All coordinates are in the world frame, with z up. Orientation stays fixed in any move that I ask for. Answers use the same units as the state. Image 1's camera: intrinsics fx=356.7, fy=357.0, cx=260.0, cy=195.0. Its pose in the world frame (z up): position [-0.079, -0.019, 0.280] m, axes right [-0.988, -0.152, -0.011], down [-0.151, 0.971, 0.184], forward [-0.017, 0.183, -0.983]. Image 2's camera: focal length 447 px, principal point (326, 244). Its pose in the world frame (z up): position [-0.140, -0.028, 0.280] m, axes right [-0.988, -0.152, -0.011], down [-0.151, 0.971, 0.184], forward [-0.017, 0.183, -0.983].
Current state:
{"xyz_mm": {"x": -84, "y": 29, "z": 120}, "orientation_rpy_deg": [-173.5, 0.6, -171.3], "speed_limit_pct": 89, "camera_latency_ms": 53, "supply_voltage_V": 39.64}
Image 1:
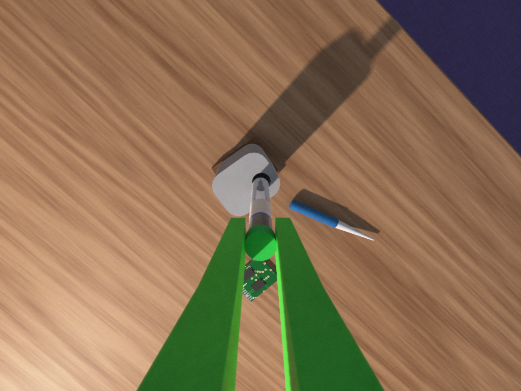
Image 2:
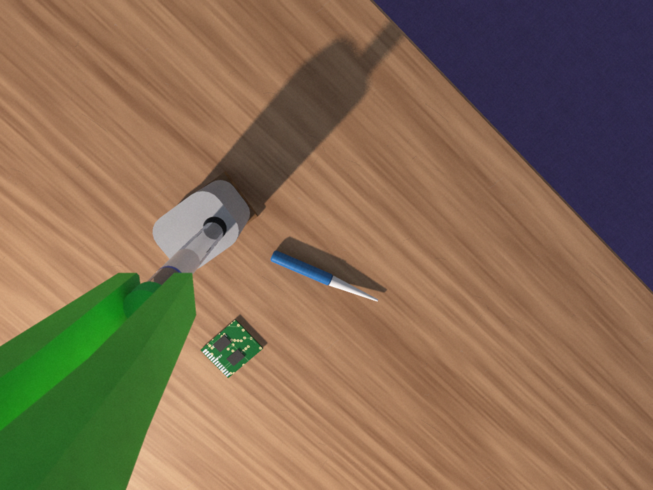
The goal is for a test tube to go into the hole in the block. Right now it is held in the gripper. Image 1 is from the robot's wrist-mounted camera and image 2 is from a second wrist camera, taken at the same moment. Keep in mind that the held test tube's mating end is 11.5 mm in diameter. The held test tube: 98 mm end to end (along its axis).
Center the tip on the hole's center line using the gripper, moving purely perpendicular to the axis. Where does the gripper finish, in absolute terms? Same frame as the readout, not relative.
{"x": -84, "y": 27, "z": 120}

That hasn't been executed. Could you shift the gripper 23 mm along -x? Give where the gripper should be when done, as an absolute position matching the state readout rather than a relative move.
{"x": -107, "y": 29, "z": 120}
